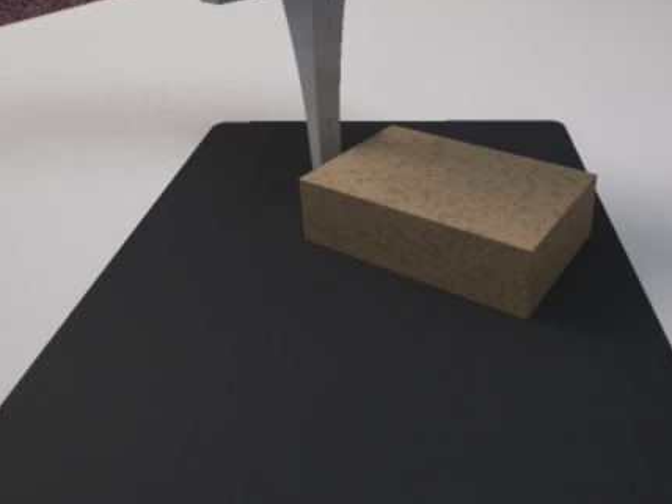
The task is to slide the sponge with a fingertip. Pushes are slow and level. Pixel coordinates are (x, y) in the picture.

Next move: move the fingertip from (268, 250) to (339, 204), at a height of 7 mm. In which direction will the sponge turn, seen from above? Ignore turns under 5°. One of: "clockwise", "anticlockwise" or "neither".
clockwise

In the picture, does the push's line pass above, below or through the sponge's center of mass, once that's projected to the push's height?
Above it

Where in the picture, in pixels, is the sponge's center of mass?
(448, 207)

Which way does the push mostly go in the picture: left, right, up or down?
right
